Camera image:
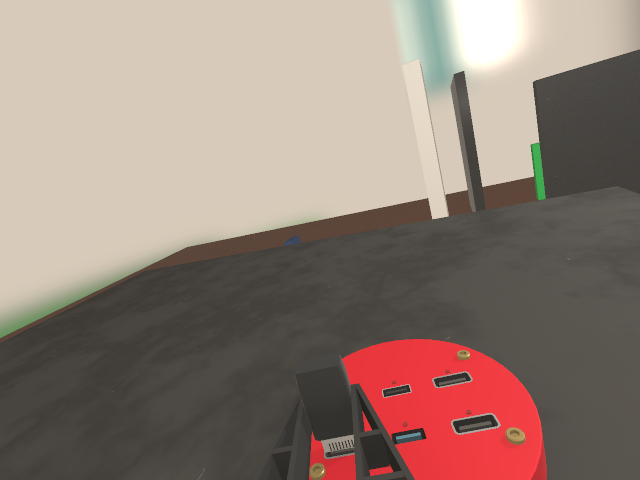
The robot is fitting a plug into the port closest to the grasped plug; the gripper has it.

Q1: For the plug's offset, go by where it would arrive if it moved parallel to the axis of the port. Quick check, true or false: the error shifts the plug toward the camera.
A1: False
